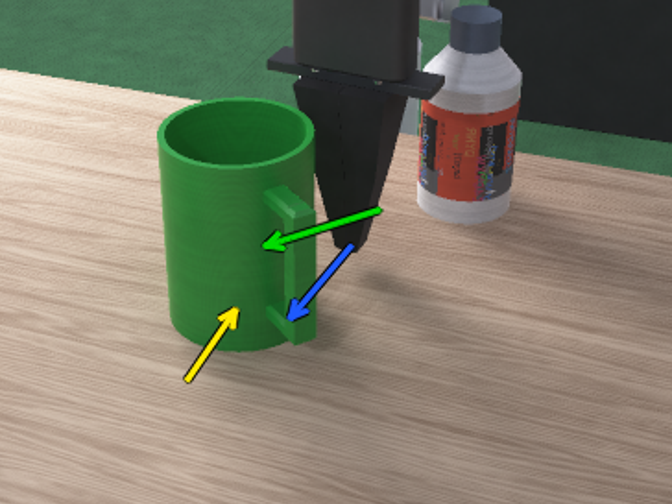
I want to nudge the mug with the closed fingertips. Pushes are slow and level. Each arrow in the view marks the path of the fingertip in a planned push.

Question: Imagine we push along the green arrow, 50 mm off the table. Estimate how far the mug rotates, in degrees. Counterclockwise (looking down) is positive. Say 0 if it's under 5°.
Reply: -25
